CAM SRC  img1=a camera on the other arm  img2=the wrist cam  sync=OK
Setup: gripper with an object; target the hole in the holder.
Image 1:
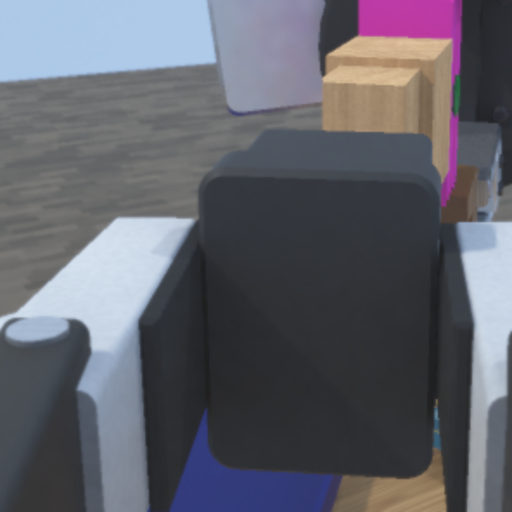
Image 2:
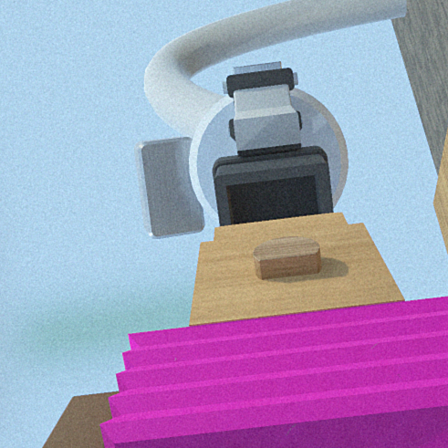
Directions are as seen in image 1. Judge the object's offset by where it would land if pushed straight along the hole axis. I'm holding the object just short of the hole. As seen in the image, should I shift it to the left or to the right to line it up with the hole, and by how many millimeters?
To the right, 2.6 mm
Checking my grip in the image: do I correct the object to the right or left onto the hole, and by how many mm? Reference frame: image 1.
Right, 2.6 mm
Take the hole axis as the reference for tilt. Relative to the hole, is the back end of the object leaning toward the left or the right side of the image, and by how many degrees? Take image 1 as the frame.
Toward the right side, 5.6 degrees
